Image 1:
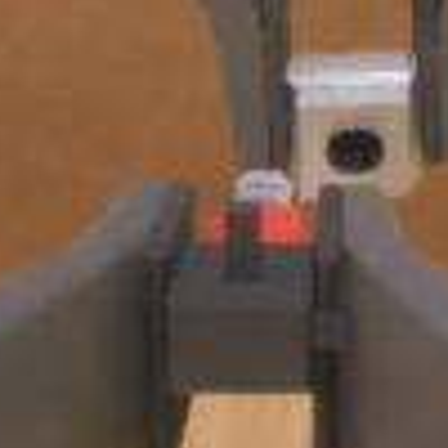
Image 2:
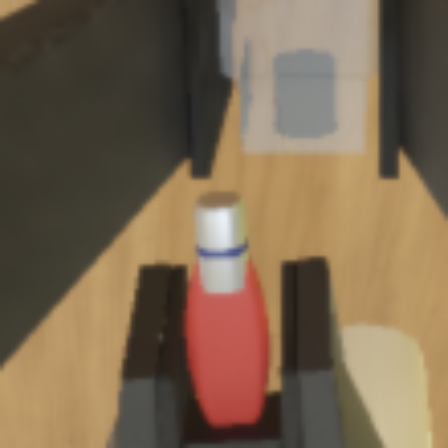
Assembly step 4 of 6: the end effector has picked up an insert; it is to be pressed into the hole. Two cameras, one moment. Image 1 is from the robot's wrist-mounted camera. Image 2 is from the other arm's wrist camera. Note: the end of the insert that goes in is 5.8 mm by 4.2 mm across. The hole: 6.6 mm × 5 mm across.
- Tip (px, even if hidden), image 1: (264, 188)
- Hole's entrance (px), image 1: (355, 151)
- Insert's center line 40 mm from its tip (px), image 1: (242, 325)
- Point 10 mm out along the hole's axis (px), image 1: (355, 175)
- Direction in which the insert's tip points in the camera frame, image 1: [-0.02, -0.28, 0.96]
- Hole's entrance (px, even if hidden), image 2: (306, 125)
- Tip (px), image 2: (219, 199)
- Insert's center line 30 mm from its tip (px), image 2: (233, 415)
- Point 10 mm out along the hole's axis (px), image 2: (308, 204)
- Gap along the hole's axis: 10 mm
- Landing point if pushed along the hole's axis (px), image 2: (214, 121)
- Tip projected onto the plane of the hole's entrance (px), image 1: (269, 163)
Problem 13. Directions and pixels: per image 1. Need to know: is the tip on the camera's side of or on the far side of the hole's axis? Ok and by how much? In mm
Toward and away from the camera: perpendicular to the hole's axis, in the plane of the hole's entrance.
Far side, 2 mm
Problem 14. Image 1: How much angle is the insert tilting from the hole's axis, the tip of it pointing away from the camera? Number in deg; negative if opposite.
0
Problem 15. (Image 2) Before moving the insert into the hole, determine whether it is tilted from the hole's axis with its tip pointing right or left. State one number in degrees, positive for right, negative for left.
-1
